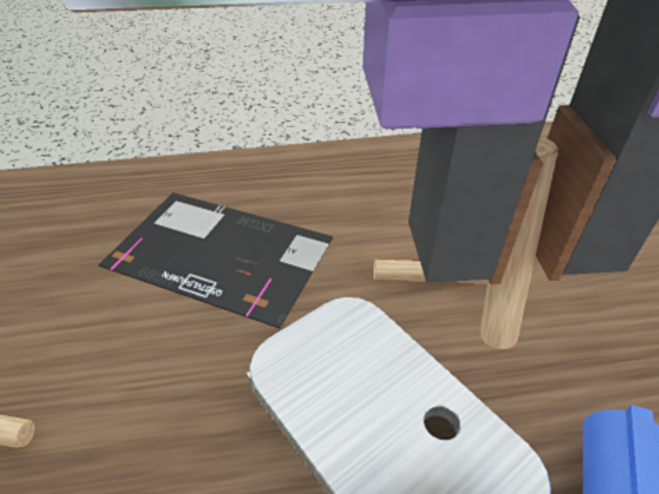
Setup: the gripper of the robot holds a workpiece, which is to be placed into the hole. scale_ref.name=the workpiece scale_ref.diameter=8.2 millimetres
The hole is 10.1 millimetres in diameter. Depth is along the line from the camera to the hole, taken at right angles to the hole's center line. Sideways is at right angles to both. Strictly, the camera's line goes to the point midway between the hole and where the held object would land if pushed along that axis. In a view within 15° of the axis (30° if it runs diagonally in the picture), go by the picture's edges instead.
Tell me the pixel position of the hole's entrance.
(441, 422)
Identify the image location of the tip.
(498, 336)
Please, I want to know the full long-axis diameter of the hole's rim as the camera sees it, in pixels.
38 px
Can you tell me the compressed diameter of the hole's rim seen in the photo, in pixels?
32 px
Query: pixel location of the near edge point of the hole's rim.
(436, 437)
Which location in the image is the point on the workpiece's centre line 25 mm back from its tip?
(513, 252)
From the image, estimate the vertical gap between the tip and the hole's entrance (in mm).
40 mm
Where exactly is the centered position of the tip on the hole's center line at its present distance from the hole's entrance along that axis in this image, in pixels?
(469, 339)
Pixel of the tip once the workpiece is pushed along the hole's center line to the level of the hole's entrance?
(465, 418)
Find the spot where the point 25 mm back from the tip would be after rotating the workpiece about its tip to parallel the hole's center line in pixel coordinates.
(528, 259)
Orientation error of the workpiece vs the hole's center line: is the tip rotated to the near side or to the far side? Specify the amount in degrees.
Near side, 2 deg
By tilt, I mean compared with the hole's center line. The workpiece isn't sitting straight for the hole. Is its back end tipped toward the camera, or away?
Away
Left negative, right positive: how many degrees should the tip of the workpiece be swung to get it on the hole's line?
-7°
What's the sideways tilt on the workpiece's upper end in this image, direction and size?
Left, 7°
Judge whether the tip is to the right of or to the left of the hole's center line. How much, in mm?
Right, 6 mm
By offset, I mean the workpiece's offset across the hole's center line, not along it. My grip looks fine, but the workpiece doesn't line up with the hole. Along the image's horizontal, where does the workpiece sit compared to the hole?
To the right of it.
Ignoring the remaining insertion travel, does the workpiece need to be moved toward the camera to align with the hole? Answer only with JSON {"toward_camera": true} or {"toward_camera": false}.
{"toward_camera": true}
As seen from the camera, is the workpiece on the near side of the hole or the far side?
far
